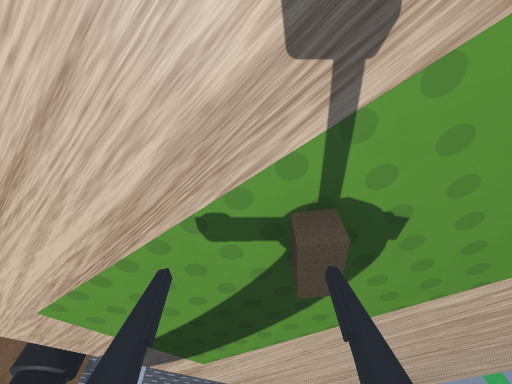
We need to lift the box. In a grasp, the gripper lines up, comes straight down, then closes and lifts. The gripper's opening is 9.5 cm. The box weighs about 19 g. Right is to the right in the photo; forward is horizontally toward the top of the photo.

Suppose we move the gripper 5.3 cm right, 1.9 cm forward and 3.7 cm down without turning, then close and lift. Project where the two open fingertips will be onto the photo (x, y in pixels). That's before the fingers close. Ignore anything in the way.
(256, 206) and (391, 205)

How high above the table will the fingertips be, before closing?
0.8 cm

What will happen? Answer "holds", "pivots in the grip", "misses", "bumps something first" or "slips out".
misses

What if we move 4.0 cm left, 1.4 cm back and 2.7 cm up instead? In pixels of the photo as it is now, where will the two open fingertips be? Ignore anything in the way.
(90, 332) and (264, 328)

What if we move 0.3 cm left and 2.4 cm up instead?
(152, 314) and (333, 311)

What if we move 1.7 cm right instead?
(199, 272) and (353, 269)

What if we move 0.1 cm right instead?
(171, 273) and (326, 270)

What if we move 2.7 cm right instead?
(215, 271) and (368, 269)

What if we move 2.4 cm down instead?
(180, 240) and (316, 239)

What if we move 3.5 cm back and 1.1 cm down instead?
(186, 285) and (313, 283)

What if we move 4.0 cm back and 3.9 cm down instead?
(194, 257) and (304, 256)
